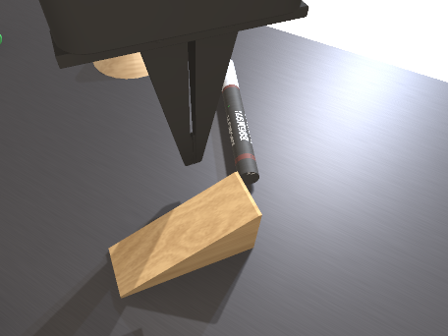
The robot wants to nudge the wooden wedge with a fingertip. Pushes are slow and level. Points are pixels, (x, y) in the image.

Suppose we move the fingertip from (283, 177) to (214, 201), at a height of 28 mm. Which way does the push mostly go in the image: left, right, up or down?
left

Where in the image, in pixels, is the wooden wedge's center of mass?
(200, 232)

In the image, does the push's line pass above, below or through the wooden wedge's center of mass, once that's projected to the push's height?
Above it

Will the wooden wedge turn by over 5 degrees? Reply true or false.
true
